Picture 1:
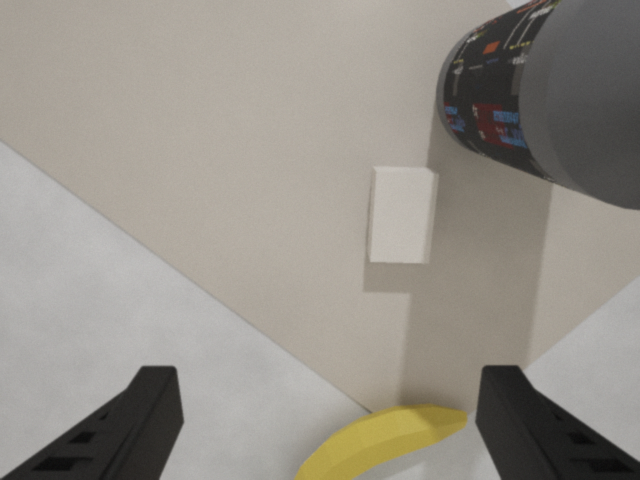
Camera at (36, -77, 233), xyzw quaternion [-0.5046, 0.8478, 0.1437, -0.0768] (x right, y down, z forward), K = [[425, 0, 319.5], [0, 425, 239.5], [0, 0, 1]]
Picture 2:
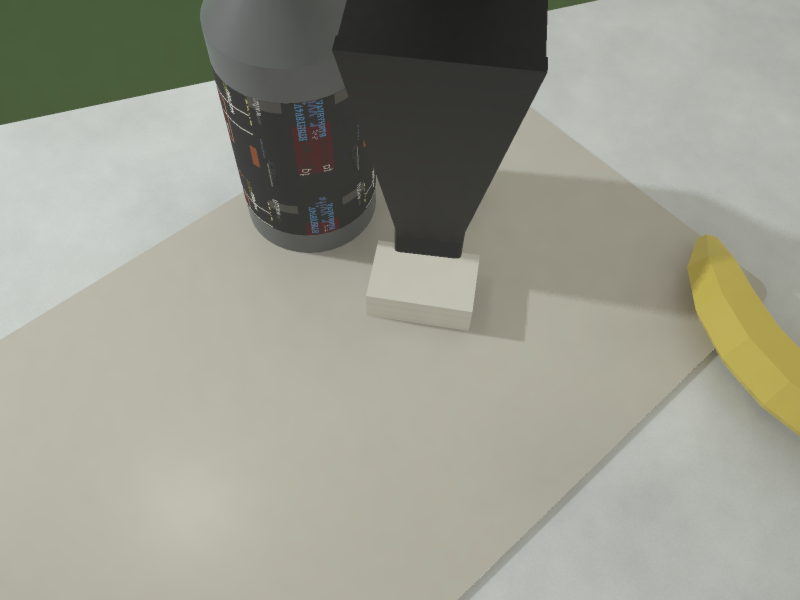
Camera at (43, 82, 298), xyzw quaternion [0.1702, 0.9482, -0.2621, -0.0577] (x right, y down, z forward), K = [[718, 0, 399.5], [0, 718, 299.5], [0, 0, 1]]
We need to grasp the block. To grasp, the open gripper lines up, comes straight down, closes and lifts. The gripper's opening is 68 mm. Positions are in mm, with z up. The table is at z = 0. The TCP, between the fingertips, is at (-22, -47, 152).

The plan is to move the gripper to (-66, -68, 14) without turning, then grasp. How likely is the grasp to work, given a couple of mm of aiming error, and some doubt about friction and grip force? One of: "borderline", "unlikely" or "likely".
borderline

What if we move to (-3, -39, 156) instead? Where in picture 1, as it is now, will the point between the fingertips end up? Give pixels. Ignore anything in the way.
(254, 357)

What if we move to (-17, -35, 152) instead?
(272, 399)

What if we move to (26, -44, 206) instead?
(13, 417)

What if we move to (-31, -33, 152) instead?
(295, 444)

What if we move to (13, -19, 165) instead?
(113, 363)

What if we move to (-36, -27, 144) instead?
(286, 443)

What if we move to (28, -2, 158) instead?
(16, 321)

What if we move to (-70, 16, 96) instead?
(248, 449)
